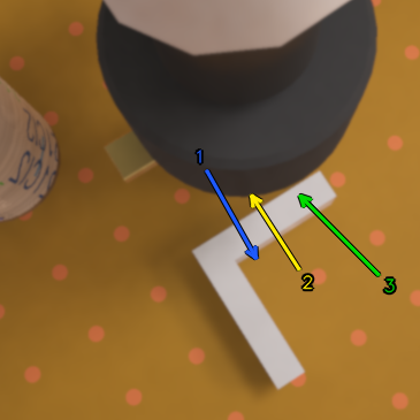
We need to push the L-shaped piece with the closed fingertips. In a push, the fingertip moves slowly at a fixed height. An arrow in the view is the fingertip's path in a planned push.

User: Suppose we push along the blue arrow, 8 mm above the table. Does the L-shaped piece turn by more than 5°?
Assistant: No
